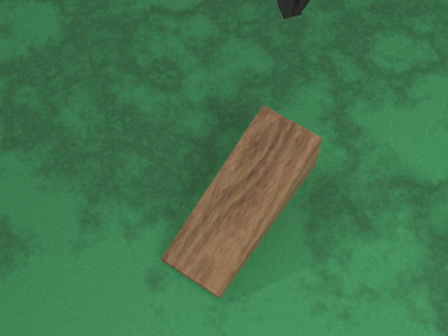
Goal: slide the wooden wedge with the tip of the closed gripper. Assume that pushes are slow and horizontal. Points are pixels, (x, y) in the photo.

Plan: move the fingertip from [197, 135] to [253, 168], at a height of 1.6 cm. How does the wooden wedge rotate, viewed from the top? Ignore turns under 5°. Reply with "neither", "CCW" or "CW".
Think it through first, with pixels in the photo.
In the photo, it goes mostly right.
The center of mass is at [255, 184].
The push's line passes above the center of mass.
Pushing right, above the center of mass, turns it clockwise.
Answer: CW
